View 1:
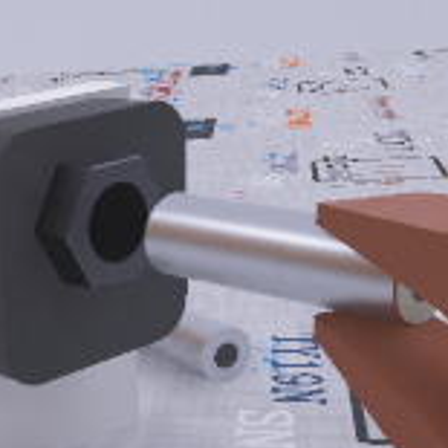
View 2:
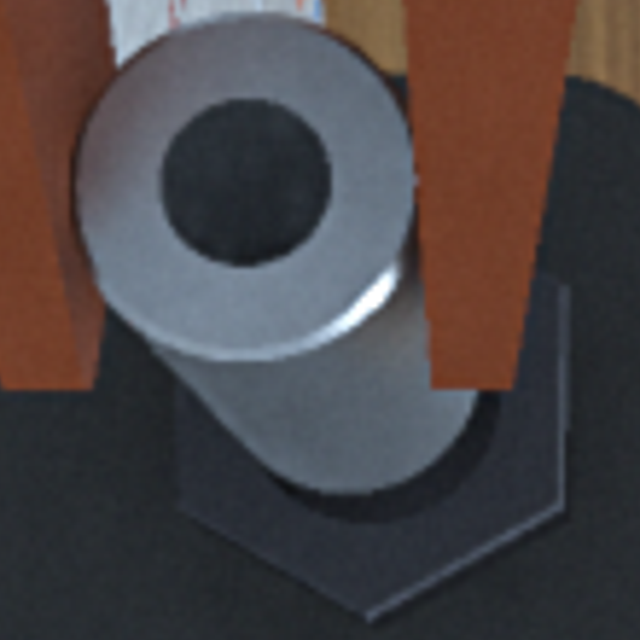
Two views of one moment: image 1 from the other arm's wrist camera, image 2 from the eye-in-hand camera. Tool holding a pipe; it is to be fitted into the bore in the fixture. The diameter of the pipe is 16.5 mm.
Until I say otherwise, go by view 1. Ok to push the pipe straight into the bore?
Yes. It's lined up and straight, so push it straight in.
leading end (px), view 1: (173, 233)
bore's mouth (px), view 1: (118, 222)
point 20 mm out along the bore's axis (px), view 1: (192, 236)
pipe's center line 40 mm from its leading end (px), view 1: (352, 265)
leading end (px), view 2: (348, 361)
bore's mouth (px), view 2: (371, 394)
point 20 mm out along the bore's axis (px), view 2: (344, 346)
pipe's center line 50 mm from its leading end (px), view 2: (253, 196)
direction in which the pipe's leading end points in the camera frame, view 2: [0.00, 0.19, 0.98]
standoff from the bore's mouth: 1.50 cm
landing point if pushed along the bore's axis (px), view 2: (368, 396)
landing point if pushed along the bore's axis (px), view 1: (119, 223)
